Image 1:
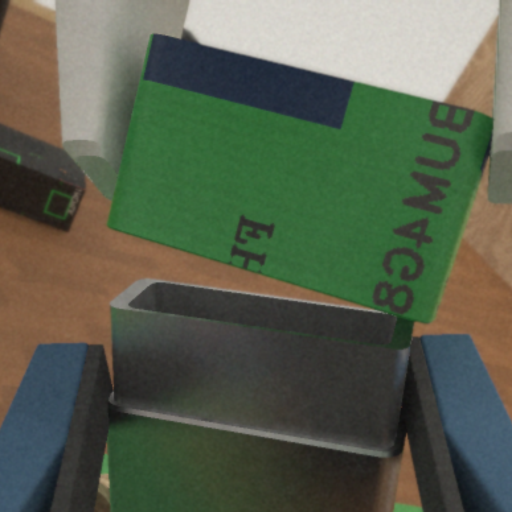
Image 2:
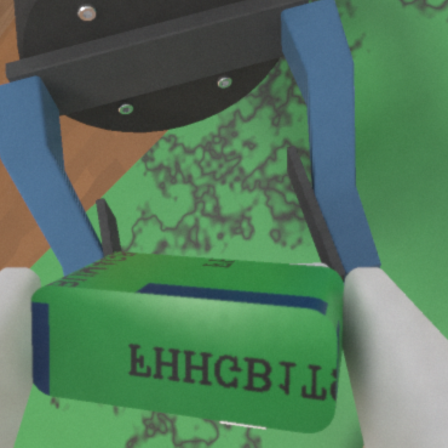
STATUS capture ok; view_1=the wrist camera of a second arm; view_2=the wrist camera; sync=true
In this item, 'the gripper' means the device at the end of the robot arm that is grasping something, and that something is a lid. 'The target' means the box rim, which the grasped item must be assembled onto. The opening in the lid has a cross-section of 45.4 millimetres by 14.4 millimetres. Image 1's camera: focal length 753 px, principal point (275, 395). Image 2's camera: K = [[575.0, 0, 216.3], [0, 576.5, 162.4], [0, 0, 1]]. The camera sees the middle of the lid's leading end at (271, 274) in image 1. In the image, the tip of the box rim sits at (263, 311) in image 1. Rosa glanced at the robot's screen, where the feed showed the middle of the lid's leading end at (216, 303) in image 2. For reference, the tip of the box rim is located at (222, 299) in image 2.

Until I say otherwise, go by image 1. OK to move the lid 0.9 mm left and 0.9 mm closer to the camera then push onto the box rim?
No. Swing the lid's tail end 12 degrees left and 16 degrees closer to the camera, pivoting on its leading end. Twist it 5 degrees counterclockwise, as seen from its tail end. Then make that move, and guide it straight on.
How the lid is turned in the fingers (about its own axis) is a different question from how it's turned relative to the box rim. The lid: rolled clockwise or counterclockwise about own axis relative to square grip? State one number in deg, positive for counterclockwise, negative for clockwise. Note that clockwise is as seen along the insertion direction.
-1
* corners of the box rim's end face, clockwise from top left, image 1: (104, 306), (140, 277), (415, 315), (409, 351)
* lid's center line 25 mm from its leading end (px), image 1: (319, 102)
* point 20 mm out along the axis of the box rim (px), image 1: (270, 176)
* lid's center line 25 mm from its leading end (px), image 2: (175, 350)
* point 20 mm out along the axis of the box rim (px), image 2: (210, 295)
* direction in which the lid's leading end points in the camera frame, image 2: [0.25, -0.05, 0.97]
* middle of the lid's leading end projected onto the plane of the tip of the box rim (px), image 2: (219, 304)
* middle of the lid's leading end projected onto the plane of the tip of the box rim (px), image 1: (269, 309)
